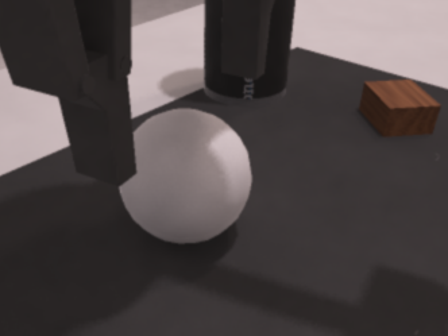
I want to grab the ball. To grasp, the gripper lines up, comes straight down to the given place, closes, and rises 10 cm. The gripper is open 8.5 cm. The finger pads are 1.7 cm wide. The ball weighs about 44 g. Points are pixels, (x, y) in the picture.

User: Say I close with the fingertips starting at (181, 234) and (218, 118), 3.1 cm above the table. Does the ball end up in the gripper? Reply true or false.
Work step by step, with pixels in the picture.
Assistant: Way in: clear.
The fingers overlap it by 2.1 cm from their tips.
Width at the pads: 5.0 cm
Once gripped, the pads press on it about 10° from head-on.
Weight: about 44 g
Center of mass: (185, 177), 0.7 cm horizontally from the middle of where it's gripped
The pads can hold that.
Answer: true
